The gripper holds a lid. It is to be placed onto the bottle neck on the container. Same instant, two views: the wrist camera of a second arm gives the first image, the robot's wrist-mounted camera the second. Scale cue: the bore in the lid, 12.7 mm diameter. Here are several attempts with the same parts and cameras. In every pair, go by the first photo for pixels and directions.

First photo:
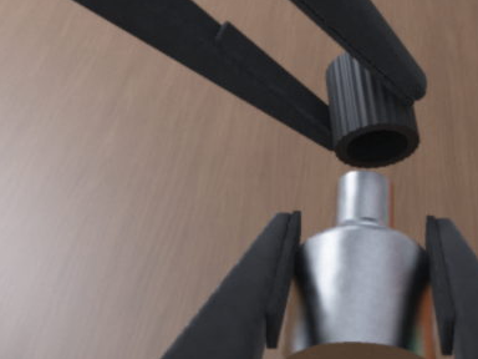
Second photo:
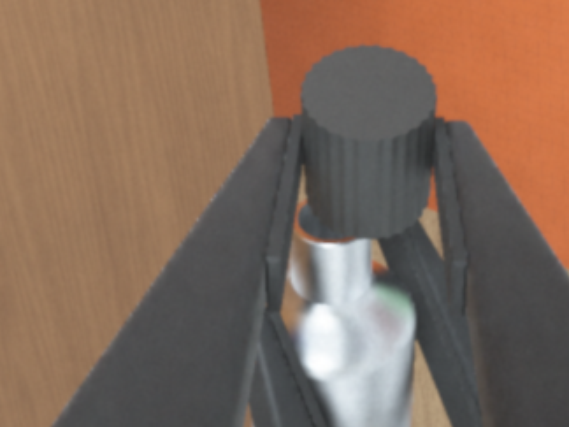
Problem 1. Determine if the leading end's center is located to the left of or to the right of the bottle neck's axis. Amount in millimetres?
Right, 2.4 mm
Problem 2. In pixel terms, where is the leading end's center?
[377, 146]
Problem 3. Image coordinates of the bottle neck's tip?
[364, 188]
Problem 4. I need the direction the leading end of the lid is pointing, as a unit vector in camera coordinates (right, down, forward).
[0.12, 0.83, -0.54]

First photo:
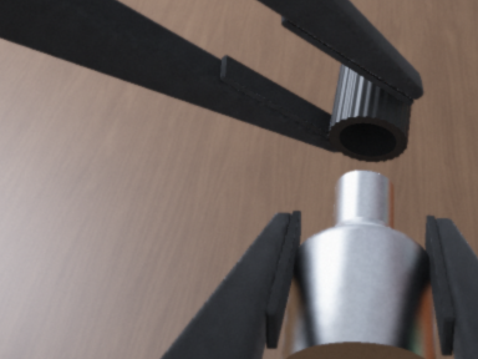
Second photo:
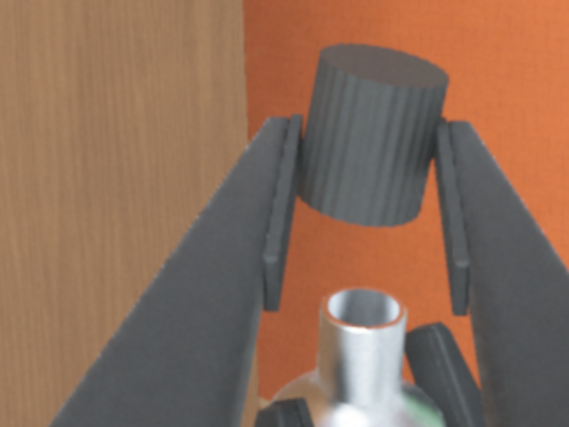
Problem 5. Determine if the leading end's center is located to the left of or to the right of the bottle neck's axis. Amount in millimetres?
Right, 0.4 mm
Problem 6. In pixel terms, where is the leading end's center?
[367, 140]
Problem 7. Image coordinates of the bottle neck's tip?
[364, 188]
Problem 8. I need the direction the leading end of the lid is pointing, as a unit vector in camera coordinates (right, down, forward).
[-0.12, 0.80, -0.59]

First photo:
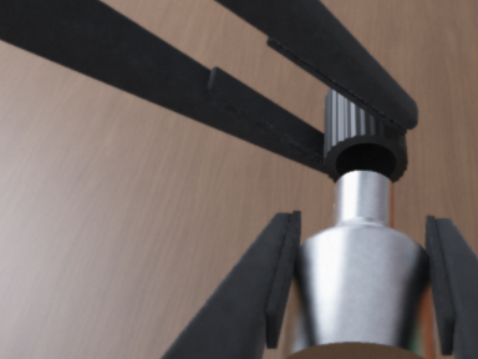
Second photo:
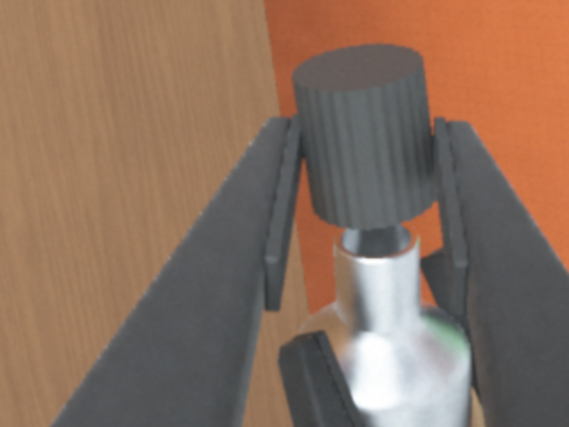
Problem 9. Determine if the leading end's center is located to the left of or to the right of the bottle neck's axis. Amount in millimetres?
Right, 0.1 mm
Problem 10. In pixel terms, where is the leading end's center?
[365, 164]
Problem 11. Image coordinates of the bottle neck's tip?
[364, 188]
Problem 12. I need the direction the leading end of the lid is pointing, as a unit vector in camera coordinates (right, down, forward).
[0.02, 0.69, -0.72]

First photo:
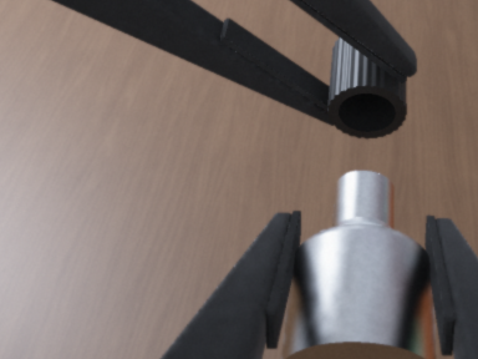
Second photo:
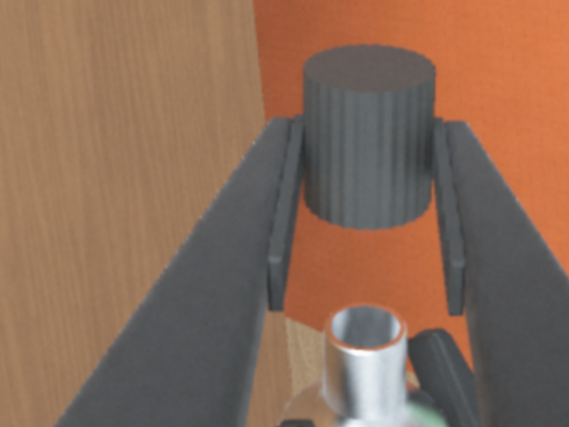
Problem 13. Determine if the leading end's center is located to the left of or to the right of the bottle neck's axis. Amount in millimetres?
0.0 mm
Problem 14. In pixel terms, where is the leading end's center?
[367, 113]
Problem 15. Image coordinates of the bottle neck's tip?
[364, 188]
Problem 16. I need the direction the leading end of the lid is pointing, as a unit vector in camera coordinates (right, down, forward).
[-0.03, 0.75, -0.66]

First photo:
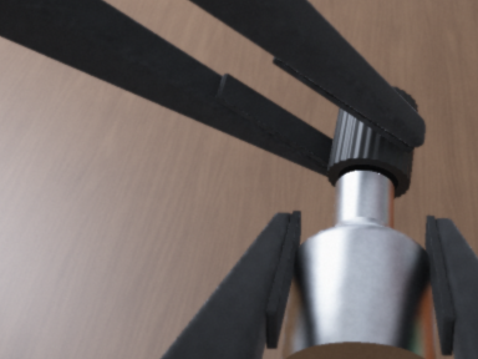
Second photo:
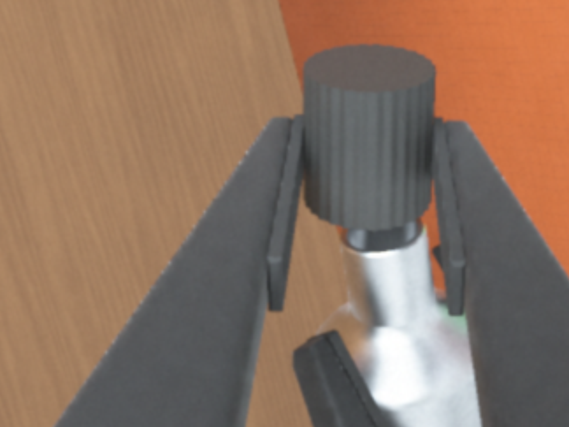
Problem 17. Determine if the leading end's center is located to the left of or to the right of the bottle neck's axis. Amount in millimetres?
Right, 0.7 mm
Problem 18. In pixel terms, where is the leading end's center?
[368, 180]
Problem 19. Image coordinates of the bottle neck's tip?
[364, 188]
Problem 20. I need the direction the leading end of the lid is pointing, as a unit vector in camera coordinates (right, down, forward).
[-0.14, 0.81, -0.57]
